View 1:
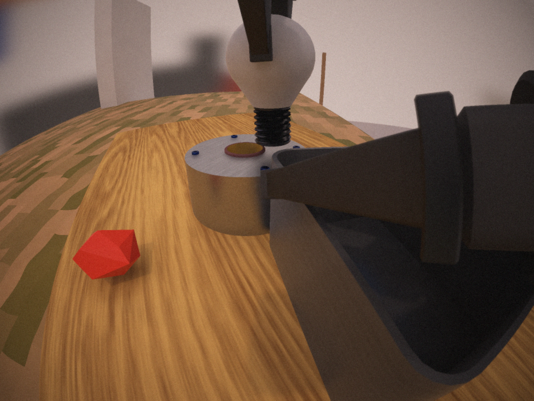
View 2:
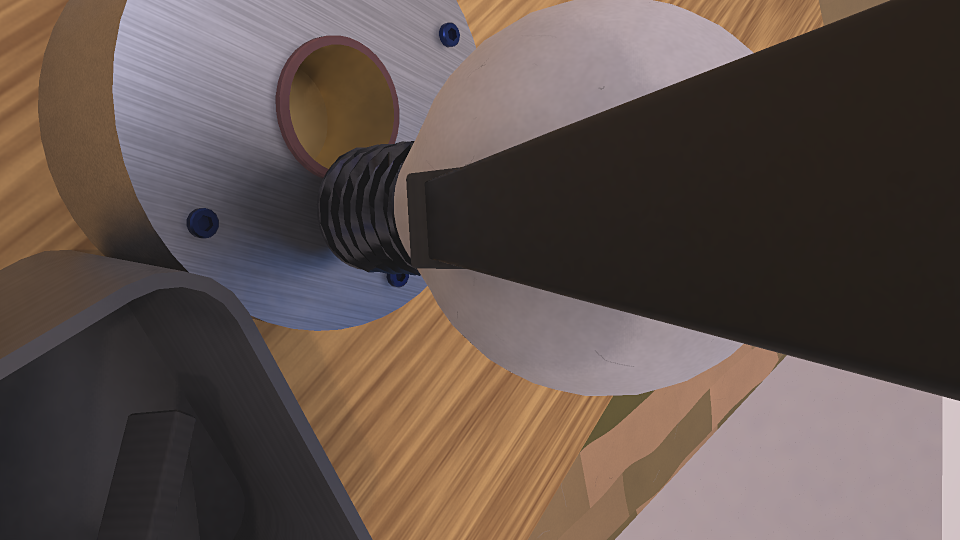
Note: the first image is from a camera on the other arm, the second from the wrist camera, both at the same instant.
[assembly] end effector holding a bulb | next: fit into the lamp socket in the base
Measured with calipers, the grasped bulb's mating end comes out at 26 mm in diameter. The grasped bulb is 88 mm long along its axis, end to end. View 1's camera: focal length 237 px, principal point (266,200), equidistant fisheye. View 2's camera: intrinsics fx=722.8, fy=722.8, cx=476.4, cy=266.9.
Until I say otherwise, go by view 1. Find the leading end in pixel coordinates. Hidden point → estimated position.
(273,141)

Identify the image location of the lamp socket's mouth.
(244,147)

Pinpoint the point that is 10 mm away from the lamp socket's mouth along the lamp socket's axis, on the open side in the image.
(244,134)

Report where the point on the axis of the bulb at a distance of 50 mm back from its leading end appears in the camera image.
(270,70)

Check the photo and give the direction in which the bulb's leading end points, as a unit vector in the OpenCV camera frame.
[0.03, 0.84, 0.54]

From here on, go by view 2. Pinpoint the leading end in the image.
(367,210)

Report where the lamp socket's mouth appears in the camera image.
(344,109)

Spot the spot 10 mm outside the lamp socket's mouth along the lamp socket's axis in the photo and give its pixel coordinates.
(374,105)

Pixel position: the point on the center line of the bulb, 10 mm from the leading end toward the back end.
(397,208)

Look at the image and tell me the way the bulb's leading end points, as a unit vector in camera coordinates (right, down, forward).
[-0.69, -0.04, 0.72]

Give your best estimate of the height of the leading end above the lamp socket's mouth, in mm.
7 mm

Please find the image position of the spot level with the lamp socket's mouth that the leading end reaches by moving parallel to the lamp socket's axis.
(348,209)

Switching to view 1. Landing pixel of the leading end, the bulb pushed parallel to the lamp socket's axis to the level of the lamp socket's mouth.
(272,150)

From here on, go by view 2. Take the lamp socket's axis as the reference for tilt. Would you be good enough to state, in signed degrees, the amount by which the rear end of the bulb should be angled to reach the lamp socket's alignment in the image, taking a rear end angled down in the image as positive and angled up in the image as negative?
+3°

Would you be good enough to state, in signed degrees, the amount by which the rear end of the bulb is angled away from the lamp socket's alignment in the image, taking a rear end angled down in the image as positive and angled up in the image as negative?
-3°

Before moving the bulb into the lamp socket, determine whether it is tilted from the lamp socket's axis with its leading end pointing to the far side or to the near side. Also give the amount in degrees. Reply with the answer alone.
Far side, 2°

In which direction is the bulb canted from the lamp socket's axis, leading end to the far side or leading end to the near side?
Far side

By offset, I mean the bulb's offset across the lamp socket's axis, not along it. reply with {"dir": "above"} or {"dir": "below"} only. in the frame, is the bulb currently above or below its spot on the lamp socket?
{"dir": "below"}

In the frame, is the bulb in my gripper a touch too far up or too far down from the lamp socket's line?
down
